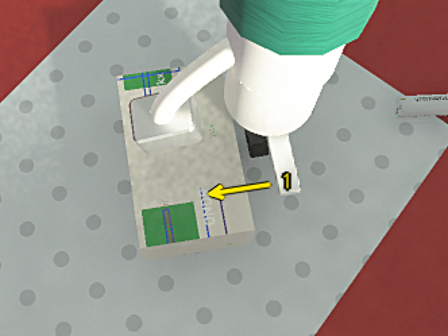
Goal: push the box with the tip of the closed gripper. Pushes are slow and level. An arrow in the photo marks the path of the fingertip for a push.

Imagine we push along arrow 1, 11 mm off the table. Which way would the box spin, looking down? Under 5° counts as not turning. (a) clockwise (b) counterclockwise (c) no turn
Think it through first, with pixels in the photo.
The push goes from (268, 184) to (210, 193).
In the photo, it goes mostly left.
The center of mass is at (182, 159). Projected to the push's height, it's at (182, 164).
The push's line passes below the center of mass.
Pushing left, below the center of mass, turns it clockwise.
Answer: a
